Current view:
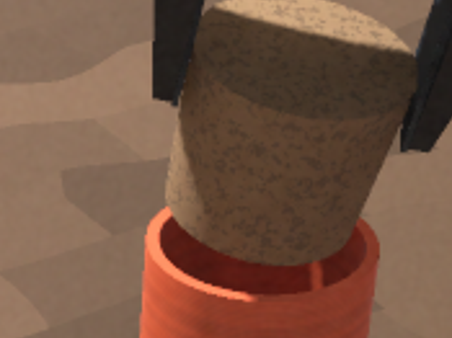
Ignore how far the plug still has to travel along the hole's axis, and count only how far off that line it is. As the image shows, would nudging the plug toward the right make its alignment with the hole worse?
No
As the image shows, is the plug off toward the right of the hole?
No
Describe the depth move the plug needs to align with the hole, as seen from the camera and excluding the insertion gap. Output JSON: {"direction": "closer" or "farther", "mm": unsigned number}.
{"direction": "closer", "mm": 1}
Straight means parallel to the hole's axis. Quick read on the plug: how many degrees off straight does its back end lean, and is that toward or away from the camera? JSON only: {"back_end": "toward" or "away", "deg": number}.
{"back_end": "toward", "deg": 6}
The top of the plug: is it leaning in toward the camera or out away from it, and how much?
In toward the camera, 6 degrees
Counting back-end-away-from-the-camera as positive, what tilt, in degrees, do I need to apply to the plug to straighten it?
6 degrees
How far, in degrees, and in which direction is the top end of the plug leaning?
9° to the right
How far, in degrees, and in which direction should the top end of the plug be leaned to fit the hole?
9° to the left
